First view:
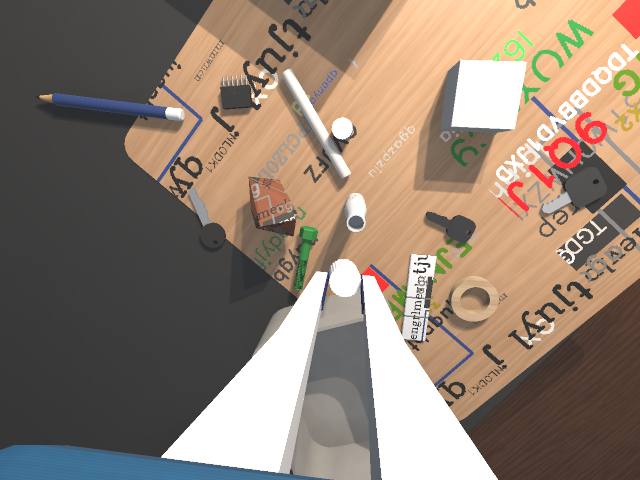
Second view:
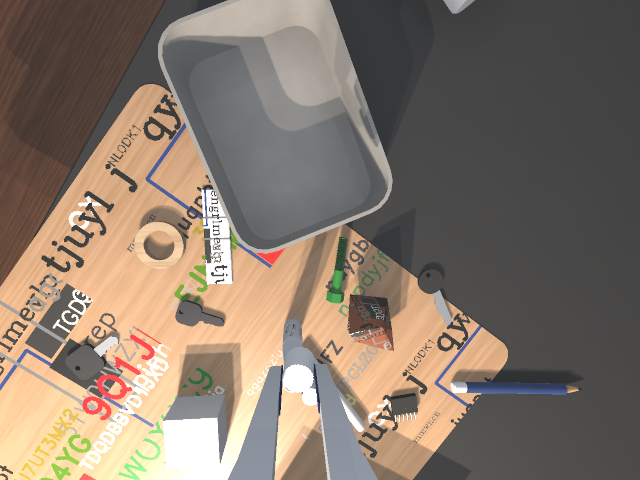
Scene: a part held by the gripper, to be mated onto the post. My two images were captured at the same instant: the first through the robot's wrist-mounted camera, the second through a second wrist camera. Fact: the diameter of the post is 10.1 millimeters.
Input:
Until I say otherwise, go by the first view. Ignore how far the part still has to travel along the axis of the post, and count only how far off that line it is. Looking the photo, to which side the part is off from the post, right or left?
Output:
Left
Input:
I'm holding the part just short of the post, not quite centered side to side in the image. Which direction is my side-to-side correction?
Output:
Rightward.
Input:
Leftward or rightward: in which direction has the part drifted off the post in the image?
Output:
Leftward
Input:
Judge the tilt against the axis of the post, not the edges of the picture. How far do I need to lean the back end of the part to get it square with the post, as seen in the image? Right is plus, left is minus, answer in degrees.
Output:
-5.3°
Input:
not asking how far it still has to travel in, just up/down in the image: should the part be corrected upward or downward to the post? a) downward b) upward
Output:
b
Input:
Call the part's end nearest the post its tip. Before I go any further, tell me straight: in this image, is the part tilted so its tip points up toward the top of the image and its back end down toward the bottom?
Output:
No
